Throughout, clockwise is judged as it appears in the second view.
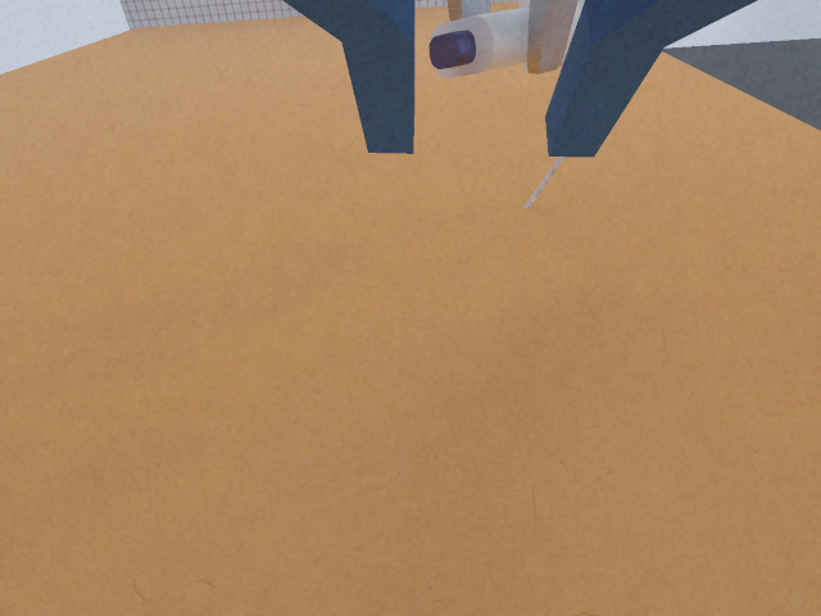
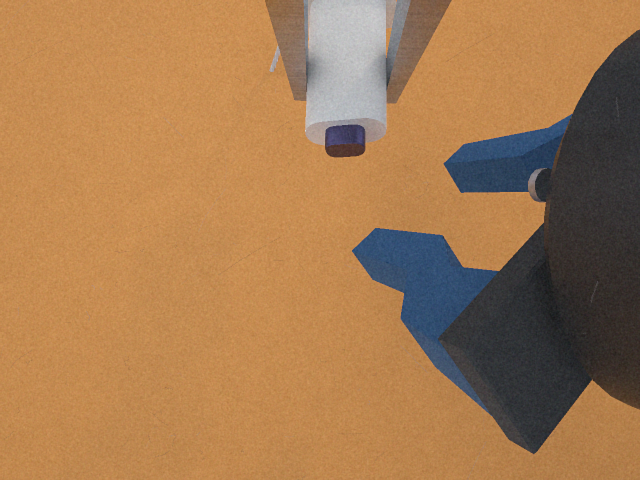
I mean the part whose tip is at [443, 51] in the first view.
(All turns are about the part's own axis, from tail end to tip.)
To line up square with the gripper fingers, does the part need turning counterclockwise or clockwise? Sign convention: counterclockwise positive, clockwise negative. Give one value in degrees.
-12
